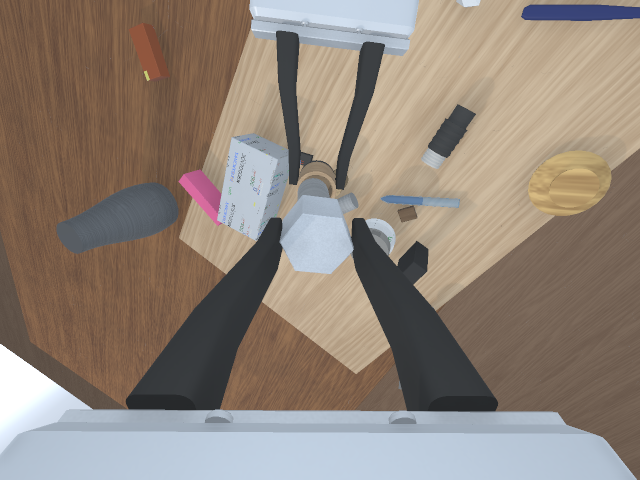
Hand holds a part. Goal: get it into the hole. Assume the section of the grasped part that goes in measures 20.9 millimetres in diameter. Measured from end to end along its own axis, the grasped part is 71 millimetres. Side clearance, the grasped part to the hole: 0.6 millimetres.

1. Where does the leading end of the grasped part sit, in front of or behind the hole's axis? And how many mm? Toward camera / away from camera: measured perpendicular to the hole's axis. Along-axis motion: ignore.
behind, 0.3 mm

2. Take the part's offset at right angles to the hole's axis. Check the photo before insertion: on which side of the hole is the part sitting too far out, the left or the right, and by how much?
The left, 2.0 mm

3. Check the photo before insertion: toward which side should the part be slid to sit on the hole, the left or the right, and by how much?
The right, 2.0 mm
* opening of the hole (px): (316, 191)
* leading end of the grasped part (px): (313, 193)
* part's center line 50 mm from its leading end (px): (315, 226)
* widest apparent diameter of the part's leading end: 31 px
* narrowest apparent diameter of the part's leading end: 29 px
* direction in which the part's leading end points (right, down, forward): [-0.05, -0.49, 0.87]
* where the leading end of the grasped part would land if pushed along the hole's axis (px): (313, 191)
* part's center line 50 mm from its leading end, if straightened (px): (309, 225)
